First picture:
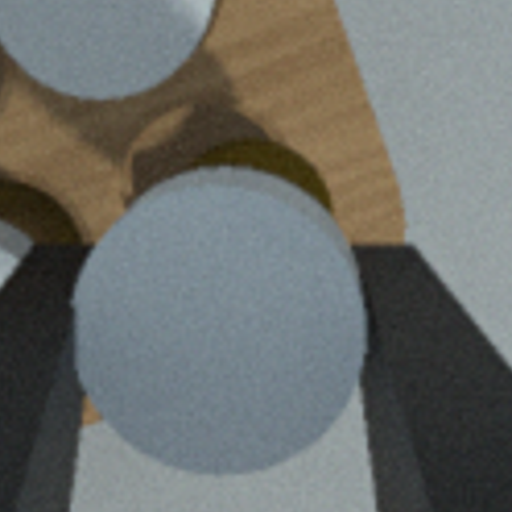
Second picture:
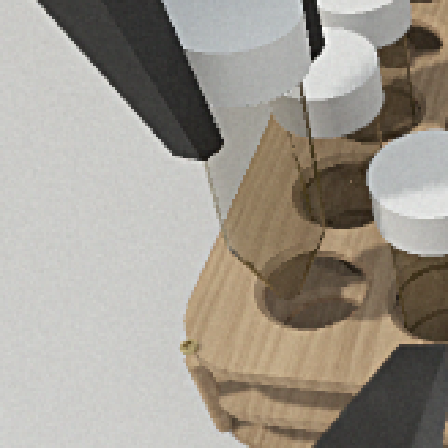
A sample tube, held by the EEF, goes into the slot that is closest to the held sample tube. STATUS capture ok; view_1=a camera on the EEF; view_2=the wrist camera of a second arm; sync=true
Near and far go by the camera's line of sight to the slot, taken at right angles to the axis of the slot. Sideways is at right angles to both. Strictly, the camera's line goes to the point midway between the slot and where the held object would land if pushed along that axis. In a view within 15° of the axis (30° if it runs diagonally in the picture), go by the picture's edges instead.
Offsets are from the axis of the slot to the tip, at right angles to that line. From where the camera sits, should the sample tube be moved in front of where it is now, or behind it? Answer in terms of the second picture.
behind
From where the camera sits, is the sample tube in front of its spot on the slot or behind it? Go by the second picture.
in front
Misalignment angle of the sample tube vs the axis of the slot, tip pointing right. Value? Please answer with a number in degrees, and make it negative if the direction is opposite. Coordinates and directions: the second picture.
-3
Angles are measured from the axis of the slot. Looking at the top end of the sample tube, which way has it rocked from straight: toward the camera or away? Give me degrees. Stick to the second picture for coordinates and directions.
Away from the camera, 3°
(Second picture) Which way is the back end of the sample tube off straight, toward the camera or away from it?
Away from the camera, by 3°.
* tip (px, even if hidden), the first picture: [258, 197]
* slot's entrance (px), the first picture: [203, 189]
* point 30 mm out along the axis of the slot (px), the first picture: [200, 225]
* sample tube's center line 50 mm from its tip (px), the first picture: [237, 267]
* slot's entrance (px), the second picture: [314, 283]
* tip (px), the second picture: [288, 291]
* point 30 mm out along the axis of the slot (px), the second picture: [291, 202]
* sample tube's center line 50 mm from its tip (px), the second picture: [254, 131]
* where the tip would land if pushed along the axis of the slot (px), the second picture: [293, 306]
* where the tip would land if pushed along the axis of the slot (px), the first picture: [257, 191]
